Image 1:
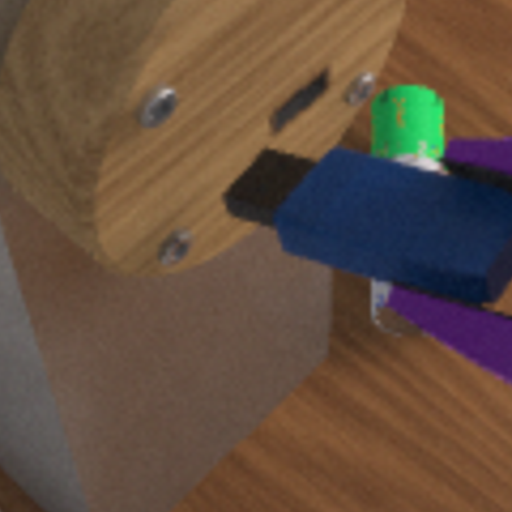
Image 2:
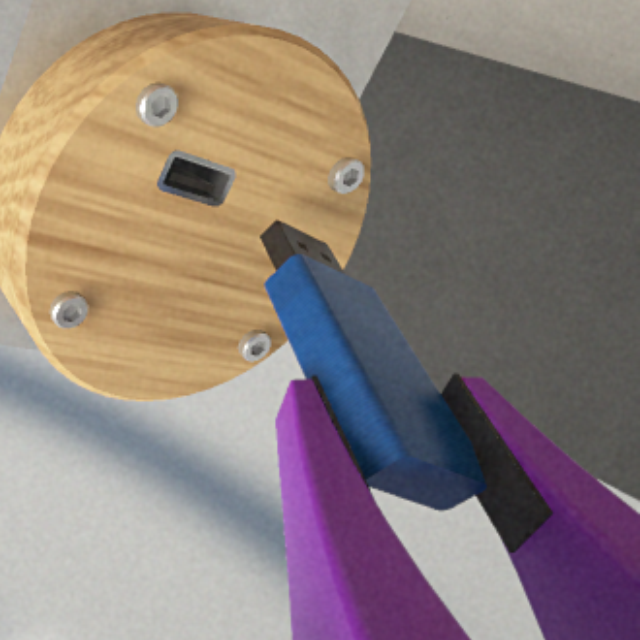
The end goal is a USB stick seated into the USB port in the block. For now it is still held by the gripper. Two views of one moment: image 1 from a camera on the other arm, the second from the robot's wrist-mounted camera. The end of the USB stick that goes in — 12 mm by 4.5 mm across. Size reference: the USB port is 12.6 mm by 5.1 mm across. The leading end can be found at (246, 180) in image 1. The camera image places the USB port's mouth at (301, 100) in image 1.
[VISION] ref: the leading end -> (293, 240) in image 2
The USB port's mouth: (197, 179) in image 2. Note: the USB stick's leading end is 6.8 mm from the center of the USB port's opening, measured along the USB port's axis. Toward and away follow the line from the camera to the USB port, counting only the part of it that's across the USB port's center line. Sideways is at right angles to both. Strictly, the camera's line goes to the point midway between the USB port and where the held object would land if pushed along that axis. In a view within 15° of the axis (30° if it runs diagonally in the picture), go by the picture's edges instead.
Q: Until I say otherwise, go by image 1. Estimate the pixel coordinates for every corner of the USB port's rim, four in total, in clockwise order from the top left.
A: (274, 113), (326, 69), (326, 88), (275, 131)

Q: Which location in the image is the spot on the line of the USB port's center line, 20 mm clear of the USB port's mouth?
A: (391, 167)

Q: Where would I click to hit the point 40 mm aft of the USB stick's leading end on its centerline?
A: (468, 242)

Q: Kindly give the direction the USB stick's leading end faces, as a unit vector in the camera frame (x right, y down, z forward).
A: [-0.83, -0.18, 0.52]

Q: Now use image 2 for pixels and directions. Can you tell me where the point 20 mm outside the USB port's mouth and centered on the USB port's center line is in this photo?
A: (273, 223)

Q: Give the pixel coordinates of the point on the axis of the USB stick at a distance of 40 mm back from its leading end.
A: (397, 432)

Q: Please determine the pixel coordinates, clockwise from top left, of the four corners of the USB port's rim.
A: (174, 155), (231, 175), (218, 201), (162, 184)

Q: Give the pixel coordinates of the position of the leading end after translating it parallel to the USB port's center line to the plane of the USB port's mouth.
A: (268, 225)

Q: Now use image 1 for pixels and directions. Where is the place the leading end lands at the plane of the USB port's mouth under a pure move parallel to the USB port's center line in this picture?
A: (215, 156)

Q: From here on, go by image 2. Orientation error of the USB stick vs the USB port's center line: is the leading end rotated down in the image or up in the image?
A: Up

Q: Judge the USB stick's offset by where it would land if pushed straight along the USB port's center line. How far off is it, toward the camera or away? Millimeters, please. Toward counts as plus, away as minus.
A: -19.8 mm

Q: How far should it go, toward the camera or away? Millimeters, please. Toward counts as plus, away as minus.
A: +19.8 mm

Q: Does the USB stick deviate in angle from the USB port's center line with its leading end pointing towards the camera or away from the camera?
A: Away

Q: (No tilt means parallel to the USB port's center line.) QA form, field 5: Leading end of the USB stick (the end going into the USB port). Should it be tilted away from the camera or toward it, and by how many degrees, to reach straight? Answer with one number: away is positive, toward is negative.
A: -8°

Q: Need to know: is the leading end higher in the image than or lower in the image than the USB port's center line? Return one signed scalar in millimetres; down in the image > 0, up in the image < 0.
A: 0.6

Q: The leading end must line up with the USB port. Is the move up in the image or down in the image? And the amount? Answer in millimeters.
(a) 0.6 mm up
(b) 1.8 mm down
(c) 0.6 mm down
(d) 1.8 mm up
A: a

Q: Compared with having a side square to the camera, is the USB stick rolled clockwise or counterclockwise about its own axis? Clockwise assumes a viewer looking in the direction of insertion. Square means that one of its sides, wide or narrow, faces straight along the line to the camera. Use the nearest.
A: Counterclockwise

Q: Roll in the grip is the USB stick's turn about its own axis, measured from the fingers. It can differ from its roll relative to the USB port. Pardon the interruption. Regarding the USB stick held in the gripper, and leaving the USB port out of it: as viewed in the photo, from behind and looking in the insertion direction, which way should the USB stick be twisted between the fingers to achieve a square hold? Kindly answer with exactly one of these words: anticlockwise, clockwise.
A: anticlockwise

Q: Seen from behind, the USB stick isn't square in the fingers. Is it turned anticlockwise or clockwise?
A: clockwise
